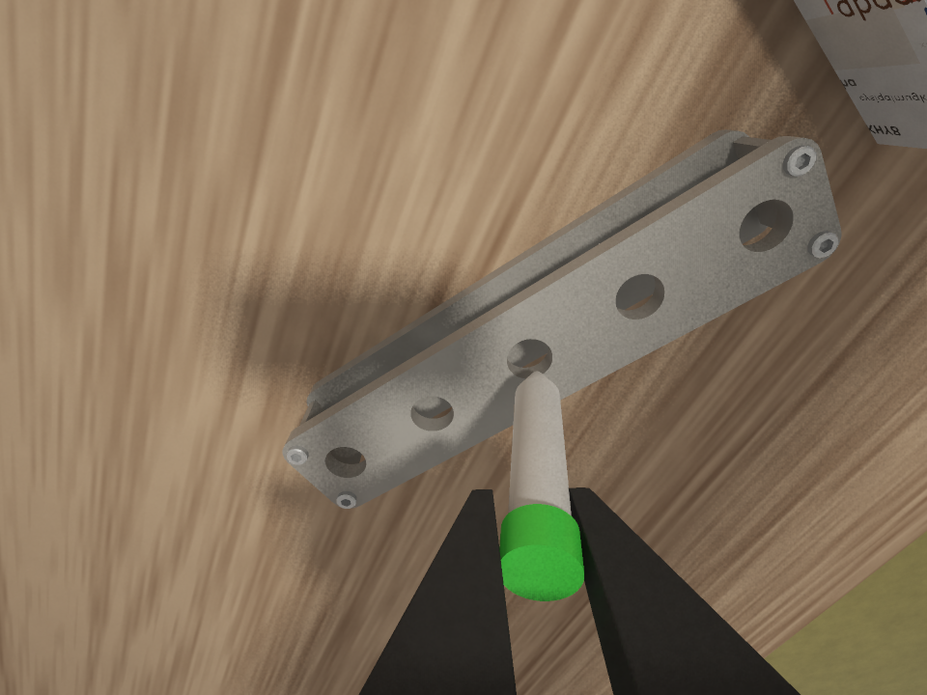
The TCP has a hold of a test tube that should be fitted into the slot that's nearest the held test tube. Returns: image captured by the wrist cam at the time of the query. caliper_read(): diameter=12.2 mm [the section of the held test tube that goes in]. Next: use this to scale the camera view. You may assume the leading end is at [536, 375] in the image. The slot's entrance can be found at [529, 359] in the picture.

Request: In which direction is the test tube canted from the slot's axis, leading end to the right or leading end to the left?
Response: Right
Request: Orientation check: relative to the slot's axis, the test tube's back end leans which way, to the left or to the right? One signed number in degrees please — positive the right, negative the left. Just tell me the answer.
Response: -8
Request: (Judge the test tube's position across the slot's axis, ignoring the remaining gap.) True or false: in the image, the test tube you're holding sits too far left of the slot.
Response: False
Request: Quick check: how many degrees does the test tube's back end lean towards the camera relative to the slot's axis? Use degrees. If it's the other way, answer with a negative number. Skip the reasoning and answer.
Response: 3
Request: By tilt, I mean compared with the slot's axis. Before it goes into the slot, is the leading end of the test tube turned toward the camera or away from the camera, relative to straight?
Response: away
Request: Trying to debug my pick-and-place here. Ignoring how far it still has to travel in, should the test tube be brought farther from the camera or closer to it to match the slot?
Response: Closer
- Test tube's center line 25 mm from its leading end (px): [537, 427]
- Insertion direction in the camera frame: [-0.03, -0.47, 0.88]
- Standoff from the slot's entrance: 3 mm
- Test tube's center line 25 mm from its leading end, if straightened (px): [553, 428]
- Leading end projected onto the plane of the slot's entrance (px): [535, 369]
